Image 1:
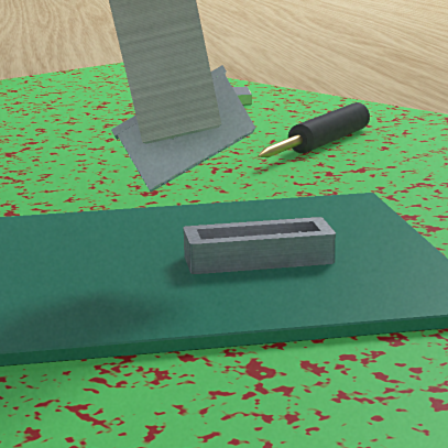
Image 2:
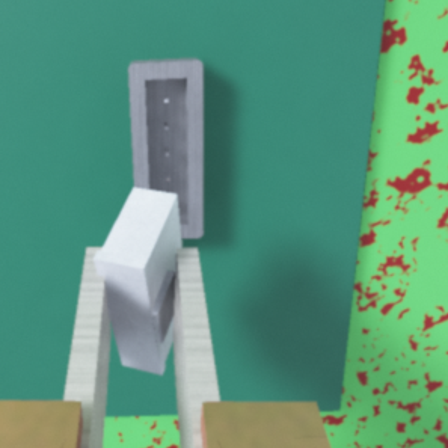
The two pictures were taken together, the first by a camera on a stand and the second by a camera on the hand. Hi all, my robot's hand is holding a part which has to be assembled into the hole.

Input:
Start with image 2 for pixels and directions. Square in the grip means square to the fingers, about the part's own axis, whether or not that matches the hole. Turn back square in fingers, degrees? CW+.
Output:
+7°
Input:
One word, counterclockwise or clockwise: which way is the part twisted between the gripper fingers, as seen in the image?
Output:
counterclockwise
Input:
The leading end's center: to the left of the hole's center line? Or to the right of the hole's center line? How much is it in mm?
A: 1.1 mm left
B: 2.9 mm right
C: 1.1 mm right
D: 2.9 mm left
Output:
D
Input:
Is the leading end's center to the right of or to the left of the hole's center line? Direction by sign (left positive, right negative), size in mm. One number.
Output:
2.9
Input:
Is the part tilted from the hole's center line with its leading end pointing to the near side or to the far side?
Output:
Near side
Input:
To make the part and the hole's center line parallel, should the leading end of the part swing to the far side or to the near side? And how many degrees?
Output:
Far side, 26°
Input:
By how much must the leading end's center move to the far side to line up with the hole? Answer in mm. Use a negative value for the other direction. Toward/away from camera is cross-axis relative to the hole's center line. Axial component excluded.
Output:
-14.7
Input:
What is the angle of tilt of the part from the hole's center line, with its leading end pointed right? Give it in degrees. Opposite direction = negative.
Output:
22
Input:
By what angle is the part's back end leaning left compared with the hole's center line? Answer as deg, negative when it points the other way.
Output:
22
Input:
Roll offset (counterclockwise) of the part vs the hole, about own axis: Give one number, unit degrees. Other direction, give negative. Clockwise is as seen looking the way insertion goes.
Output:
-1
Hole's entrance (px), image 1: (258, 230)
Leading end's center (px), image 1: (202, 161)
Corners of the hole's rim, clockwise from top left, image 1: (196, 229), (313, 221), (321, 230), (201, 239)
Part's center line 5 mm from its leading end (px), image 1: (193, 145)
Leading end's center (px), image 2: (163, 249)
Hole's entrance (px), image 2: (167, 155)
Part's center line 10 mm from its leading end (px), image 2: (147, 285)
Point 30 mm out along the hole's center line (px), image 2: (173, 192)
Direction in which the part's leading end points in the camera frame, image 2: [0.34, -0.74, 0.57]
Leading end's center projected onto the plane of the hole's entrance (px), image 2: (161, 218)
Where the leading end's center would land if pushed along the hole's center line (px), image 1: (204, 231)
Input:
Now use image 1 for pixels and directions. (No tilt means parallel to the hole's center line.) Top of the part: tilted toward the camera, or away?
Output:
Away
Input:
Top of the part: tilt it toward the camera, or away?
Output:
Toward
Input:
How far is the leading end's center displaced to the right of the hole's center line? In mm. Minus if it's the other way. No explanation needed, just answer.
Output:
-15.0
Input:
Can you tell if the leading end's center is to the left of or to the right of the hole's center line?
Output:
Left
